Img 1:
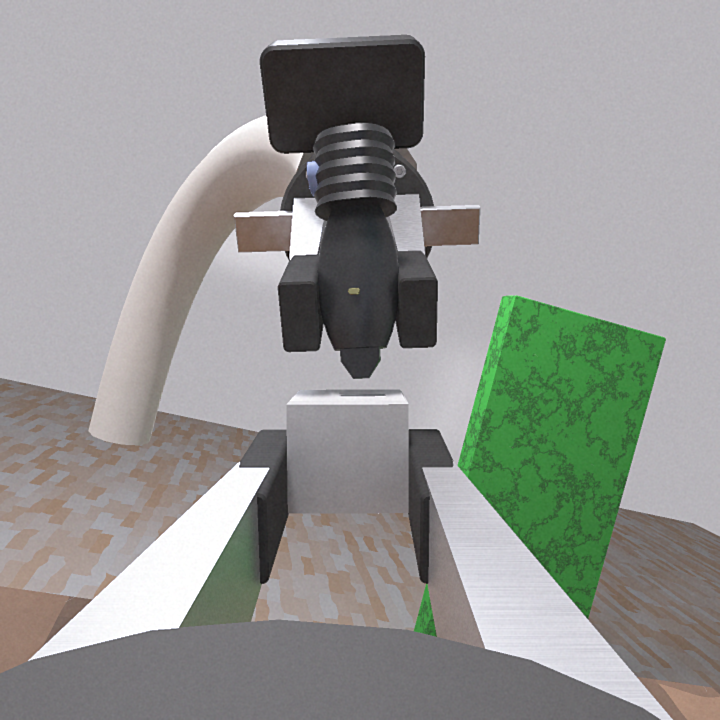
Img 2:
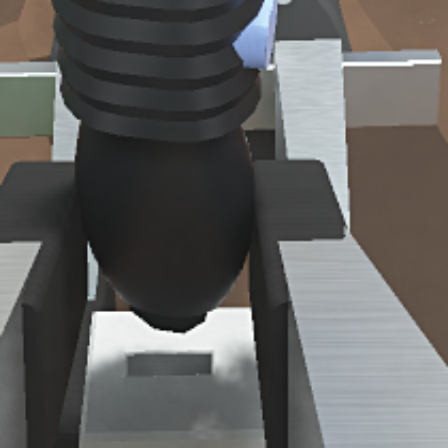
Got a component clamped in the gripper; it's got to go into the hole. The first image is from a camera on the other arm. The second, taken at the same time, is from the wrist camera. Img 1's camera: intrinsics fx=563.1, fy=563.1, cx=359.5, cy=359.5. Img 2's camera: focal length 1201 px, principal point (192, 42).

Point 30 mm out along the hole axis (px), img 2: (155, 163)
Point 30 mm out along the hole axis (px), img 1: (361, 267)
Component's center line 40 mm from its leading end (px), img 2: (160, 89)
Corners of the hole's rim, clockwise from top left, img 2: (126, 353), (211, 351), (212, 373), (125, 375)

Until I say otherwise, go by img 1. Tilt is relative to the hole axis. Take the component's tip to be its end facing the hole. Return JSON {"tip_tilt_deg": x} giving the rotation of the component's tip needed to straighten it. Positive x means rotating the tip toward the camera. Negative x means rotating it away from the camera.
{"tip_tilt_deg": -11}

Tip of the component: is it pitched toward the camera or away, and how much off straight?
Toward, 11°
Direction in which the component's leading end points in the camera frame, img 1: [0.03, 0.99, -0.12]
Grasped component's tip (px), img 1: (361, 378)
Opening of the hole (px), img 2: (168, 363)

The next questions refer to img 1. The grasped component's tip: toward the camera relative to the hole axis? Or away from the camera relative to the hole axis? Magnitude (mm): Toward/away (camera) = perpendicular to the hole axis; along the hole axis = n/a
Toward, 1.7 mm

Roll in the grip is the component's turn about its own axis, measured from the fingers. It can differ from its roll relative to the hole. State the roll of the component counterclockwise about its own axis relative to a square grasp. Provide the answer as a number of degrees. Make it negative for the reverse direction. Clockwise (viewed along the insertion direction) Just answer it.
-11
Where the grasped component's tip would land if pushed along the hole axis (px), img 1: (361, 396)

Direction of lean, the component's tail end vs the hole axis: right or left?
Left

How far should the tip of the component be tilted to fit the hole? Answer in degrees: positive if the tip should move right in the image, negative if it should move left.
-2°
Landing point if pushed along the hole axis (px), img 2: (171, 353)
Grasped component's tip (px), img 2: (169, 328)
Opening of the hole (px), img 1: (362, 395)

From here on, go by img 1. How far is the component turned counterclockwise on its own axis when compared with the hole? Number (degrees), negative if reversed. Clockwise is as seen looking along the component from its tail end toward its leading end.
-11

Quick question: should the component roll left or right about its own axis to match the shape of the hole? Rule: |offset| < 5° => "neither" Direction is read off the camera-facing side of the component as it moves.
Right
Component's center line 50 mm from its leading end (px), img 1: (354, 174)
